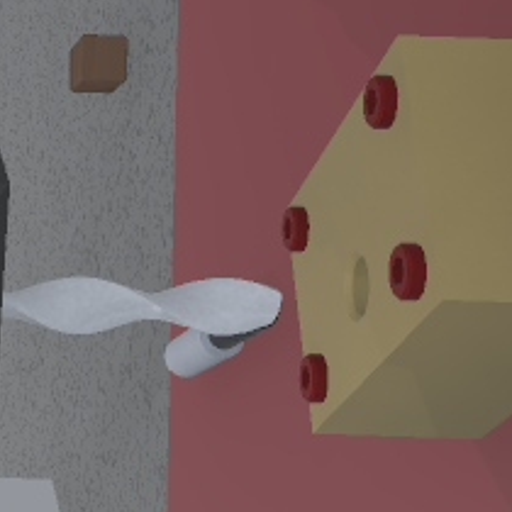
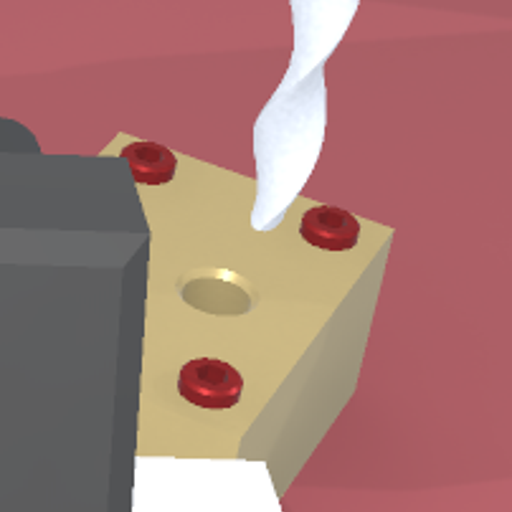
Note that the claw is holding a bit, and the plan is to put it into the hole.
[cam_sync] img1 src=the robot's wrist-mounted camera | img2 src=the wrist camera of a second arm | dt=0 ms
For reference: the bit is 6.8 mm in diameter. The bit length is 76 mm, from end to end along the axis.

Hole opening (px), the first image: (356, 286)
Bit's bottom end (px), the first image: (273, 307)
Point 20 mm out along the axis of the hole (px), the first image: (189, 280)
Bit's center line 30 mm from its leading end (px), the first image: (20, 305)
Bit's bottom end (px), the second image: (267, 214)
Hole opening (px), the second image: (217, 291)
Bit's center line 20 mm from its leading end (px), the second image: (311, 42)
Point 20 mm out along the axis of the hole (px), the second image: (252, 124)
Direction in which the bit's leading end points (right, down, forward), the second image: [-0.13, 0.83, 0.54]
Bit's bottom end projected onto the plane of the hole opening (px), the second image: (249, 300)
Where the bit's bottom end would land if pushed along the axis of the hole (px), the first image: (361, 310)

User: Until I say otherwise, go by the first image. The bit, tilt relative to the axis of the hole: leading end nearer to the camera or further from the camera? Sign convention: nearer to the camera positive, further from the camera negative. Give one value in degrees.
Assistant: -0.8

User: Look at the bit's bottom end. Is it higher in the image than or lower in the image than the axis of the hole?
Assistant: Lower

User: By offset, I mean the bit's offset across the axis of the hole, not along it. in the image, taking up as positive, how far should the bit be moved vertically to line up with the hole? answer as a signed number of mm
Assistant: +3 mm

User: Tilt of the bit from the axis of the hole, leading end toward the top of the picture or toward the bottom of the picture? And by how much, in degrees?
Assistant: Up, 1.6°

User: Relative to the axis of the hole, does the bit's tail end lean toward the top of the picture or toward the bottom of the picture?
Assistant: Down

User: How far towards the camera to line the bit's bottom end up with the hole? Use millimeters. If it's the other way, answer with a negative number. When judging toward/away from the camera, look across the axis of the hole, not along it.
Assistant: -2

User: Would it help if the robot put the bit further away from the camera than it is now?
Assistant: Yes
